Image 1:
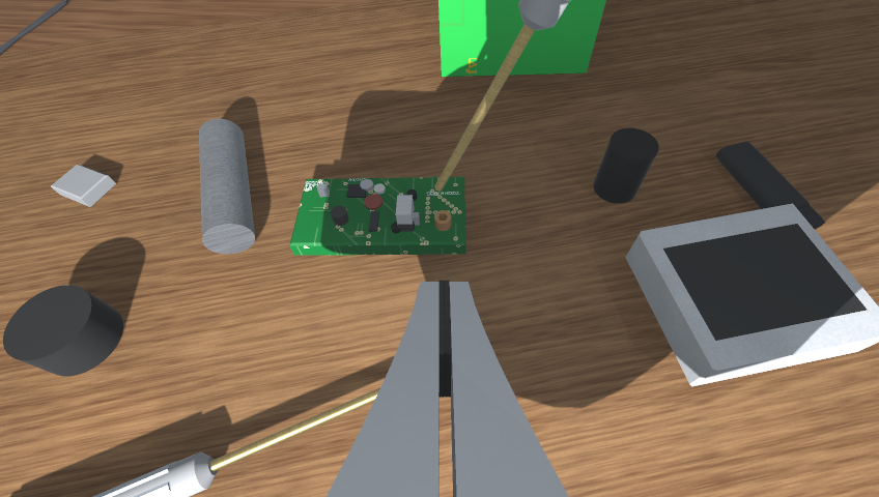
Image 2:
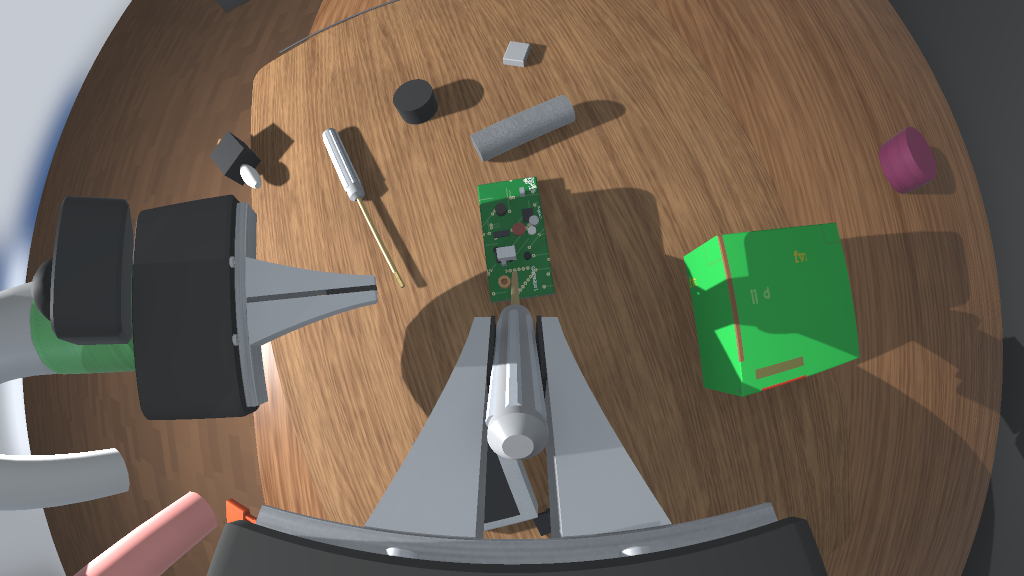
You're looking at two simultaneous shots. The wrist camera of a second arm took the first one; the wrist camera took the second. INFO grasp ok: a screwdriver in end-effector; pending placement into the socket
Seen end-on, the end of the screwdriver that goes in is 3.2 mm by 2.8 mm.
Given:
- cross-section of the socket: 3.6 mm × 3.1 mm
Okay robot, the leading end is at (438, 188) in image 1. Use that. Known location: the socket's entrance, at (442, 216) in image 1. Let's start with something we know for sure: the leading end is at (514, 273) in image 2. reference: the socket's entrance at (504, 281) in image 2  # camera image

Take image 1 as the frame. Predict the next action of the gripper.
Tilt the screwdriver's upper end 23.3° left, pivoting on its leading end. Twist it 8.0° counterclockwise, as seen from its upper end. Shift the screwdriver 0.0011 m right and 0.0065 m to the near side. Then push it straight in.
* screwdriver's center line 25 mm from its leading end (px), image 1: (464, 141)
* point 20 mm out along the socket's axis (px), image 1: (440, 182)
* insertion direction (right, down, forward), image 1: [0.04, 0.55, 0.84]
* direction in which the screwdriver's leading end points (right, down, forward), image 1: [-0.36, 0.52, 0.78]
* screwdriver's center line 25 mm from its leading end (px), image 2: (514, 285)
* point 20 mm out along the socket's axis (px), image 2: (500, 274)
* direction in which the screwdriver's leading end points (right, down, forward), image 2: [0.00, -0.25, 0.97]
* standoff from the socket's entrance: 0.0095 m
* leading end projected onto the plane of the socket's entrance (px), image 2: (515, 277)
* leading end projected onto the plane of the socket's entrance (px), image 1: (439, 204)

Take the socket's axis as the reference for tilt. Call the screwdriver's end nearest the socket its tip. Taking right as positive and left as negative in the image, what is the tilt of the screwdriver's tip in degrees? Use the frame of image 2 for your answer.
-3.7°

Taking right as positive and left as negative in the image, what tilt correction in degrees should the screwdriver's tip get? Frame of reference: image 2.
3.7°
